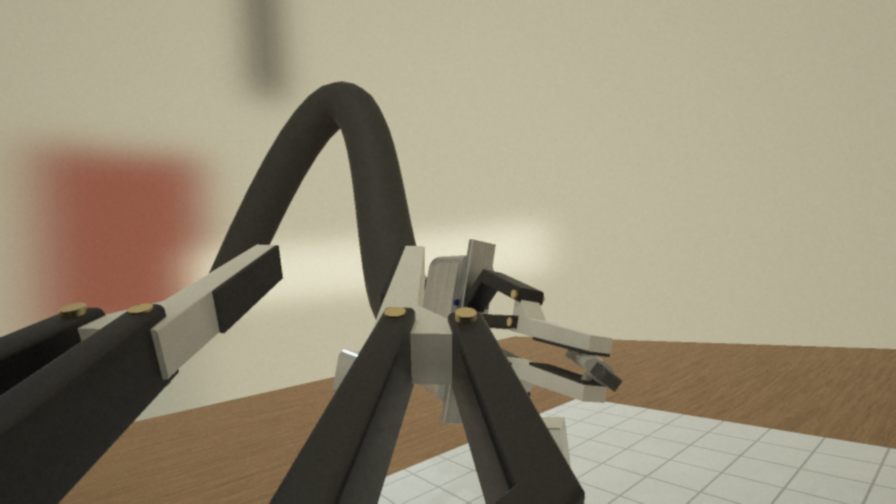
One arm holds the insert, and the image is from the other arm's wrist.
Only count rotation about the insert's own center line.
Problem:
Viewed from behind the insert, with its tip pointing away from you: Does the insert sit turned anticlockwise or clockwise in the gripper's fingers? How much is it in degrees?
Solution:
Anticlockwise, 27°

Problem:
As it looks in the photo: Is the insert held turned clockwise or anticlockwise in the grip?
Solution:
Clockwise

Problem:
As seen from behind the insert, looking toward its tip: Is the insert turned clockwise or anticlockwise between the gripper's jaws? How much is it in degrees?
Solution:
Anticlockwise, 27°

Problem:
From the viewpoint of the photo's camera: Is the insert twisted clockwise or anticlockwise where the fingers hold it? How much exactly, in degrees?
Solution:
Clockwise, 27°
